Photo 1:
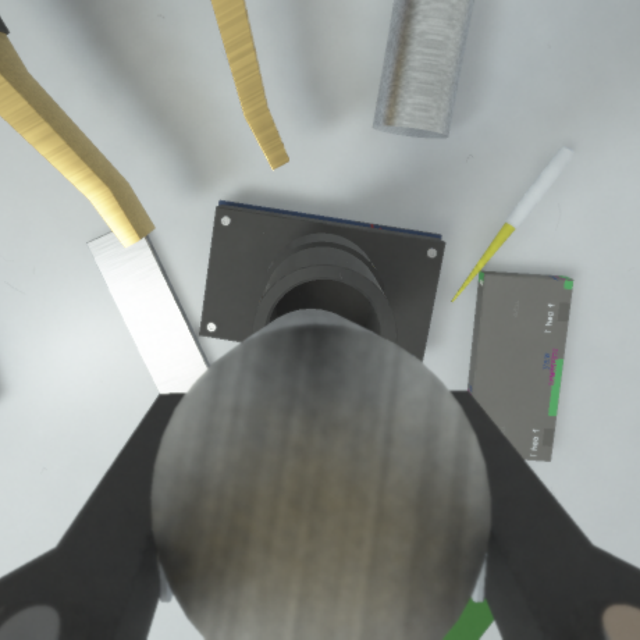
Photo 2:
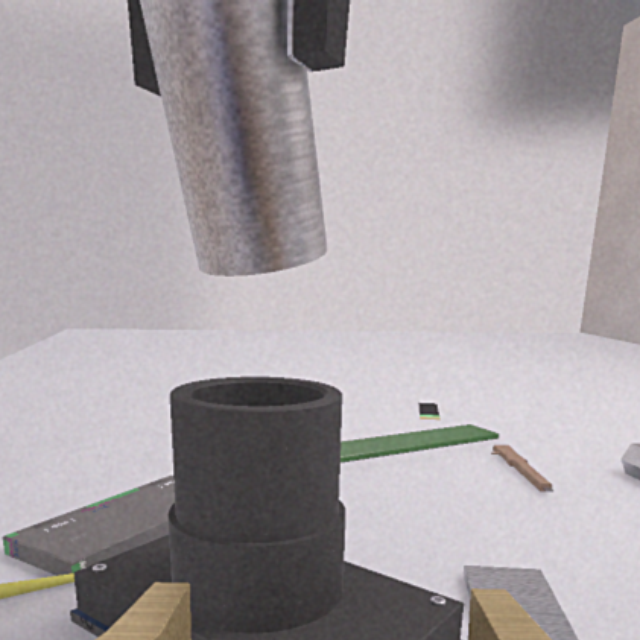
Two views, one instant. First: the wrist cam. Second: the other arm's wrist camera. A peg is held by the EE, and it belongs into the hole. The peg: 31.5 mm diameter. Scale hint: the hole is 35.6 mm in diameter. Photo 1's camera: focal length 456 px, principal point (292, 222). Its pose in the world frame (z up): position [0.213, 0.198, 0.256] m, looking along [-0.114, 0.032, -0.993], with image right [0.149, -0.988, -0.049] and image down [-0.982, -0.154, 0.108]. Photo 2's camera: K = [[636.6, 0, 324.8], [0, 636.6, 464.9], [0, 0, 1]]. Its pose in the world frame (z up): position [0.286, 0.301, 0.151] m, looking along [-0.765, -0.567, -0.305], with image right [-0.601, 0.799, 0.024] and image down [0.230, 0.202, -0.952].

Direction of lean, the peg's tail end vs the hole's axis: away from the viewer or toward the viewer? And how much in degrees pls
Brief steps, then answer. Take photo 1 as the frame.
If it were straight, the peg would be seen about 25° from end-on
It's seen about 9° from end-on
Its tail end leans 25 - 9 = 16° toward the viewer, so its tip points away from the viewer
Answer: toward, 16 deg
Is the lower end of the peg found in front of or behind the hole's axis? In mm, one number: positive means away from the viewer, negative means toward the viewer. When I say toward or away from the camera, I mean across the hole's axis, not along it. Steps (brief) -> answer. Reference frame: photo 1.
Photo 1: tip at (311, 376), hole at (324, 335)
Photo 2: tip at (263, 257), hole at (257, 390)
Let g be the gap along the axis, d the offset away from photo 1's camera, and s the offset to the right in photo 1
s ≈ -3.7 mm
In photo 1 it looks 9.1 mm out along the axis: 0.35 g + 0.94 d + 0.03 s = 9.1
In photo 2 it looks 32.2 mm out along the axis: 0.98 g + 0.16 d + 0.1 s = 32.2
Solving: g = 33.7 mm, d = -2.7 mm
Answer: -2.7
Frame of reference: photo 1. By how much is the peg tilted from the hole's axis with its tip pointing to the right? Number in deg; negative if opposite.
-1
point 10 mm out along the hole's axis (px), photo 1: (324, 348)
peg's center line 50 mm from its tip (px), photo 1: (315, 440)
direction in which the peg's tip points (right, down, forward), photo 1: [0.03, 0.16, 0.99]
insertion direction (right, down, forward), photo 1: [0.05, -0.11, 0.99]
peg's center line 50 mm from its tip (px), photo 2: (221, 6)
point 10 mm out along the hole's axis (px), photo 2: (257, 353)
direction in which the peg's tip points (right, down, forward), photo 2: [0.12, 0.85, 0.51]
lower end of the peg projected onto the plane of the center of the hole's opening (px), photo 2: (264, 394)
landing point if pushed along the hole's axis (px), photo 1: (312, 328)
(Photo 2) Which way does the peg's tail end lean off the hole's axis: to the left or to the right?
left
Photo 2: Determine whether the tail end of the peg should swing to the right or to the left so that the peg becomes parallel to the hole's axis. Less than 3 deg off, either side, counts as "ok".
right
